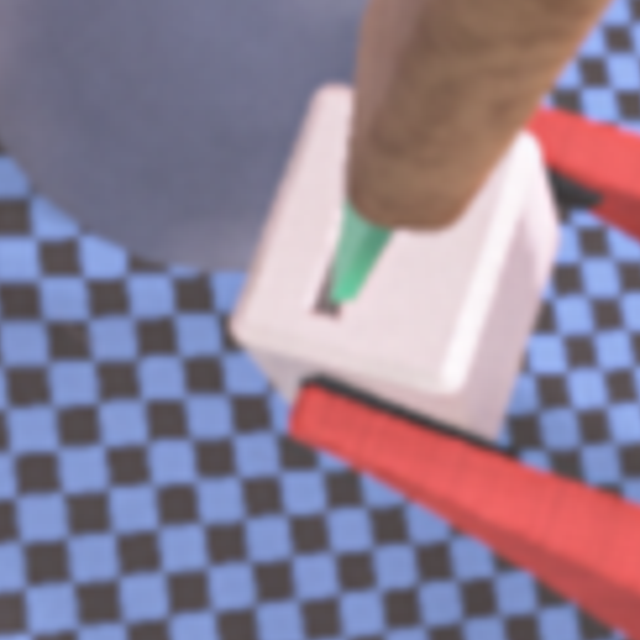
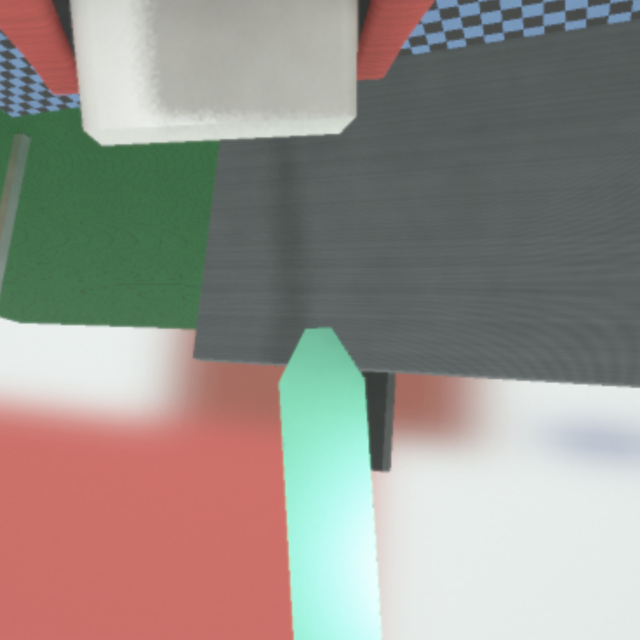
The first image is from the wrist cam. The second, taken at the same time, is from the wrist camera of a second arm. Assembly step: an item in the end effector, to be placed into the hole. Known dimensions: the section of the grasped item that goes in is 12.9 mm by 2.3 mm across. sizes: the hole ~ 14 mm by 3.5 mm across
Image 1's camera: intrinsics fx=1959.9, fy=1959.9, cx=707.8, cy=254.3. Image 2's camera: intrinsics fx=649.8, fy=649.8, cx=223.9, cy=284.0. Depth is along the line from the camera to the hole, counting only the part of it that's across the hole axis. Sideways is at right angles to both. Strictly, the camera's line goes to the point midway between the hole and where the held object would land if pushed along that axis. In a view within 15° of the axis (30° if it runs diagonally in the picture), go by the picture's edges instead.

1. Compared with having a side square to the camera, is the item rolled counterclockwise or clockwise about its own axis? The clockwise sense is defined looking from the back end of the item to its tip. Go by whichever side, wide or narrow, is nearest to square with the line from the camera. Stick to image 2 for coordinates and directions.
Counterclockwise
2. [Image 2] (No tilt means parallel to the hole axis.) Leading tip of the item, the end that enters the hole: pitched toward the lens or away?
Away
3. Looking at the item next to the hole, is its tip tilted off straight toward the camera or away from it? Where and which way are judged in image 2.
Its tip is tilted off away from the camera.
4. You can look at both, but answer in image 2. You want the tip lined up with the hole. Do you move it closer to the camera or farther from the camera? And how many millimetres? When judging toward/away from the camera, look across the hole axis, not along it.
7.9 mm farther
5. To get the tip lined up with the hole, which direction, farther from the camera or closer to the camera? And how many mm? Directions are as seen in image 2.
7.9 mm farther
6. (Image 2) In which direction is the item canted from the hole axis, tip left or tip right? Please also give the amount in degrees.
2.1° left
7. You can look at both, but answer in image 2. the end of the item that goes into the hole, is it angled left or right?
left
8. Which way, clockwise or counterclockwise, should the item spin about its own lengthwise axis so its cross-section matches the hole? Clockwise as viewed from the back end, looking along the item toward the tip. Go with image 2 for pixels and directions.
Clockwise
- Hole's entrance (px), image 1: (341,260)
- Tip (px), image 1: (340,259)
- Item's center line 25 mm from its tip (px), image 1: (372,196)
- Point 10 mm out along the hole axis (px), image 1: (325,231)
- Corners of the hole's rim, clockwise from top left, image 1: (346,205), (373,212), (336,316), (309,309)
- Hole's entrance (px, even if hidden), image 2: (253,131)
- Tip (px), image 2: (318,328)
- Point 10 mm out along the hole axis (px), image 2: (256,195)
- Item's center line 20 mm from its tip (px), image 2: (326,458)
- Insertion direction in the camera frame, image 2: [-0.05, -0.96, -0.28]
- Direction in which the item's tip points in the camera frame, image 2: [-0.05, -1.00, 0.05]
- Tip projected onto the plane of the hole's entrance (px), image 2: (316,131)
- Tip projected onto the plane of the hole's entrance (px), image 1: (387,342)
